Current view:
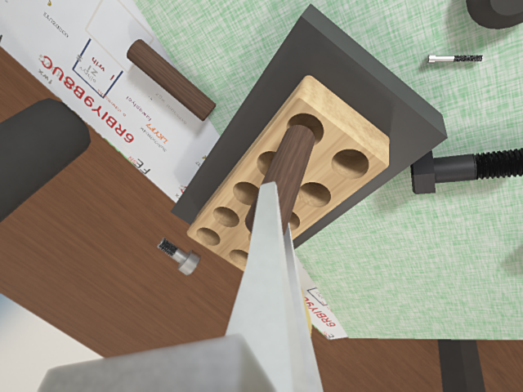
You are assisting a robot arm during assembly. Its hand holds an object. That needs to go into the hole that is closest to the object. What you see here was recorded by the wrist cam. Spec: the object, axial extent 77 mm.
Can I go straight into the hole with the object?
Yes. It's lined up and straight, so push it straight in.
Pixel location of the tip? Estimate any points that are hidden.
[299, 138]
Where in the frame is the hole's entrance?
[304, 130]
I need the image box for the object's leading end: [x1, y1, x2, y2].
[286, 125, 313, 149]
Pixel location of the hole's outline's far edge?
[298, 145]
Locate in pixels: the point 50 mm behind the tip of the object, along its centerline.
[279, 189]
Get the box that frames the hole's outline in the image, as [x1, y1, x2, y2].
[286, 113, 323, 146]
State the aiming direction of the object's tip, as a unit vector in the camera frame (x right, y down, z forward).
[0.28, -0.63, 0.72]
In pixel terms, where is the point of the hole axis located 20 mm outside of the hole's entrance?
[298, 147]
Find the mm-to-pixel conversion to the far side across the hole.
1.4
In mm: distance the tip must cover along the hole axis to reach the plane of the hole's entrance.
8.6 mm
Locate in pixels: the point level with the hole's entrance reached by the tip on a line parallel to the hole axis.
[302, 131]
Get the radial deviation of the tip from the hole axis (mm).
1.5 mm
